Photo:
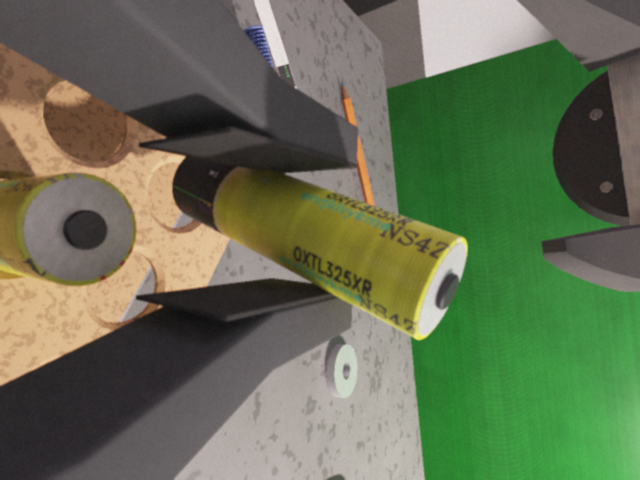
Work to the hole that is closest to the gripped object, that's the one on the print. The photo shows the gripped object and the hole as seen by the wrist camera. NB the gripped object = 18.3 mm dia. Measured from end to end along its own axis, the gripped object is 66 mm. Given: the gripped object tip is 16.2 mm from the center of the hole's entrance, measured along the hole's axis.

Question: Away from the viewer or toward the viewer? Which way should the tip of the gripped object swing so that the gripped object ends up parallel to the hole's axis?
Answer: Toward

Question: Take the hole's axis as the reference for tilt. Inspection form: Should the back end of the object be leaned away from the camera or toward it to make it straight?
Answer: The back end should be leaned 3° away from the camera.

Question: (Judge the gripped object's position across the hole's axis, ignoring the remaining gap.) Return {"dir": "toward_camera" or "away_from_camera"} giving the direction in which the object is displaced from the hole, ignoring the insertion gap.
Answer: {"dir": "toward_camera"}

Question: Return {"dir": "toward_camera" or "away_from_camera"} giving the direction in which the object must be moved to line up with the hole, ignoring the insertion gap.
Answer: {"dir": "away_from_camera"}

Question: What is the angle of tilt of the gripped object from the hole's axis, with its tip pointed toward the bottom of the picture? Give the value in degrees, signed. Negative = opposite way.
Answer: -17

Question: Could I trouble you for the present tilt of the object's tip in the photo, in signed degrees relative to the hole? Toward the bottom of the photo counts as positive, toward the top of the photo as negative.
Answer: -17°

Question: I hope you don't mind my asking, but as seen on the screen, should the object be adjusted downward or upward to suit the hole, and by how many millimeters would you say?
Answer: Downward, 2.9 mm

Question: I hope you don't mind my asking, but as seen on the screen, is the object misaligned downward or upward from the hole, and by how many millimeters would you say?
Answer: Upward, 2.9 mm
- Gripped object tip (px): [203, 183]
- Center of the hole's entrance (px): [180, 195]
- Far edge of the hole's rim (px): [207, 193]
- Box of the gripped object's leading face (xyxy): [171, 147, 231, 217]
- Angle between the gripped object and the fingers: 90°
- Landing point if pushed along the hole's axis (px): [165, 185]
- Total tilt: 18°
